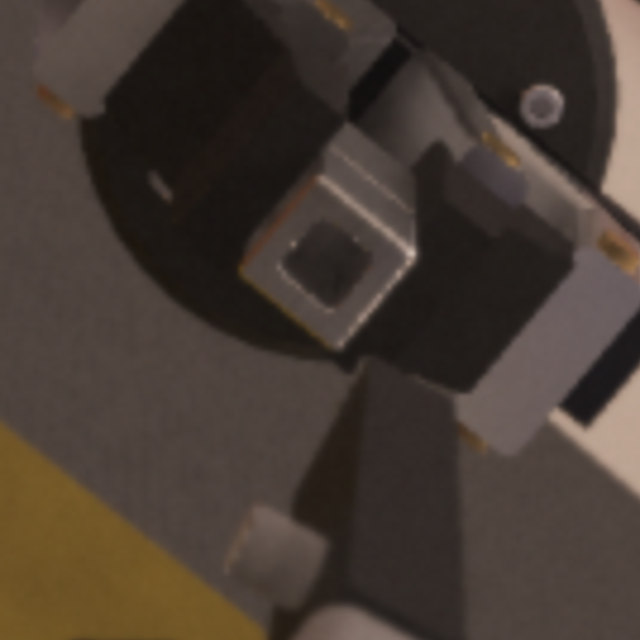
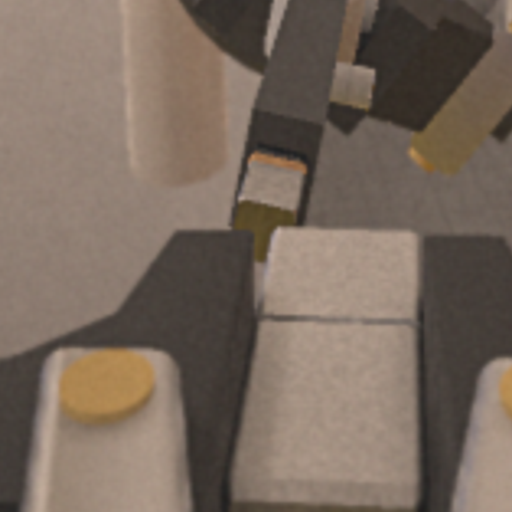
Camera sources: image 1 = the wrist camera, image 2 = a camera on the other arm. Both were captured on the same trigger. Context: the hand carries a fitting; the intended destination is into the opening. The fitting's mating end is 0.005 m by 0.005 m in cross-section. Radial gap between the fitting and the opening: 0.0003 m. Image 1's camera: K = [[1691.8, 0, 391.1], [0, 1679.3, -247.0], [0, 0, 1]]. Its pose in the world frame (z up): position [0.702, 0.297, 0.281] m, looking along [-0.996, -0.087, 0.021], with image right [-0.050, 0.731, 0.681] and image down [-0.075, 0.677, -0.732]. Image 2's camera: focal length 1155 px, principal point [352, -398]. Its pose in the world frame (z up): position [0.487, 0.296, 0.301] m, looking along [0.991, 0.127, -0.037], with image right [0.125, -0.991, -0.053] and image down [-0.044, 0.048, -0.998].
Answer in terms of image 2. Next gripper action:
Roll the fitting 11 degrees clockwise, as seen from its back end. Shift the fitting 0.007 m to the right and 0.003 m nearer to the camera. Then push it straight in.
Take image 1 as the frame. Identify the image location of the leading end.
[379, 396]
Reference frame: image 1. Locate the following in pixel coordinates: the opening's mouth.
[326, 263]
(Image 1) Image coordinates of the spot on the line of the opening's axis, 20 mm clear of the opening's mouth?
[311, 355]
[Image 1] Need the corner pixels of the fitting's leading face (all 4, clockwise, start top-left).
[365, 350], [425, 383], [392, 443], [332, 410]
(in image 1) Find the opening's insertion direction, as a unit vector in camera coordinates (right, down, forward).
[0.01, -0.01, 1.00]
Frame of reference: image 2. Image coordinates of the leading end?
[262, 233]
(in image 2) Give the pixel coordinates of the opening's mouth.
[345, 301]
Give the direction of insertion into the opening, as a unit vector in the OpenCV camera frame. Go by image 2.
[-0.04, 0.00, -1.00]
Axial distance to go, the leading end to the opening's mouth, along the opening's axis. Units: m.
0.012 m
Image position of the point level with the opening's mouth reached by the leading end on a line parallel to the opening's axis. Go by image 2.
[242, 324]
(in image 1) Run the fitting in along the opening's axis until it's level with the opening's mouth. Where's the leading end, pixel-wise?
[382, 339]
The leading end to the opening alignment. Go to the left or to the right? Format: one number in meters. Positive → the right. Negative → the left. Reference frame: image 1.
-0.005
